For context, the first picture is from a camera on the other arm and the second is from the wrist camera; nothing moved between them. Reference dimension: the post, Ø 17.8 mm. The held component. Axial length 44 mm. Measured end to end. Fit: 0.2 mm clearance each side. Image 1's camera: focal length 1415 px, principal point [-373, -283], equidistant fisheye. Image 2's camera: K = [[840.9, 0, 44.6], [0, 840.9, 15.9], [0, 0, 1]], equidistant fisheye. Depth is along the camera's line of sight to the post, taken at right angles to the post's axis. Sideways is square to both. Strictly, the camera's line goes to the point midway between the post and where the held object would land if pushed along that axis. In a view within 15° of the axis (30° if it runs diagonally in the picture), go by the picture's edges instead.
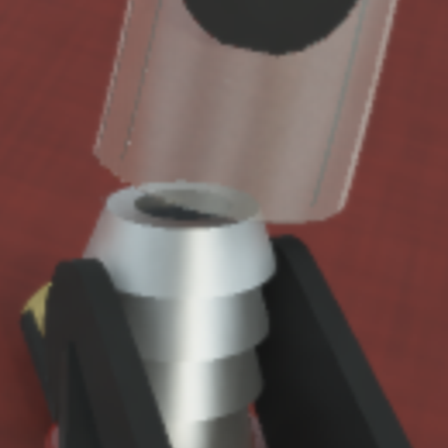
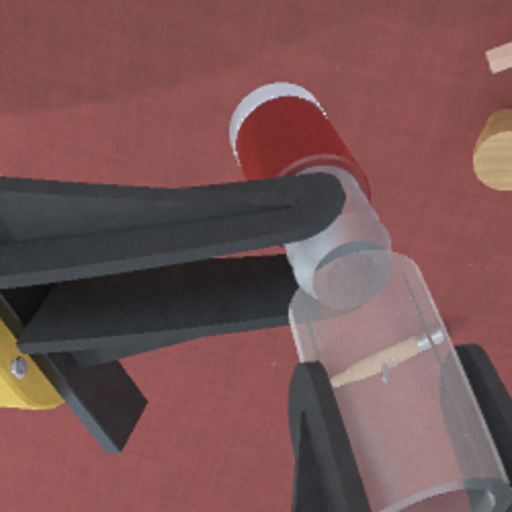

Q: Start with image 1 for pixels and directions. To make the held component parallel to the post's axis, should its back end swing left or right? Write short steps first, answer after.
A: Leading end at [219, 176]
10 mm back along its center line: [246, 69]
If it were straight, that would be at [225, 66]
The difference has a component of 21.0 px right
At about 11.21 px/mm, that's 21.0 / 11.21 = 1.9 mm
Its back end leans asin(1.9 / 10) = 11° that way, so its leading end points left
Answer: left
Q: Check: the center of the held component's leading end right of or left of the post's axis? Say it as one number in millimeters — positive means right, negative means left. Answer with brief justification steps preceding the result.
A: Leading end at [219, 176], post at [182, 204]
Gap along the axis ≈ 2.6 mm
Pushed straight on, it lands at [217, 204]
Its miss has a component of 34.9 px right
Scale that way ≈ 11.03 px/mm
Offset = 34.9 / 11.03 = 3.2 mm
Answer: +3.2
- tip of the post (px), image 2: [351, 275]
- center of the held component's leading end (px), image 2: [356, 299]
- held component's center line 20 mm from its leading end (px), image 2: [388, 392]
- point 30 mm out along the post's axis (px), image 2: [408, 392]
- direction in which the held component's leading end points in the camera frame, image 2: [0.01, -0.46, 0.89]
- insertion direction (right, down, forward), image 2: [0.03, -0.29, 0.96]
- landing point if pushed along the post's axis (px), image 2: [351, 290]
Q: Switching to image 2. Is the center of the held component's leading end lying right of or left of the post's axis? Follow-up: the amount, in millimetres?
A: 1.1 mm left
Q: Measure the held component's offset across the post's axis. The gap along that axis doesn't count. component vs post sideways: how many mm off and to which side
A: 1.1 mm, left
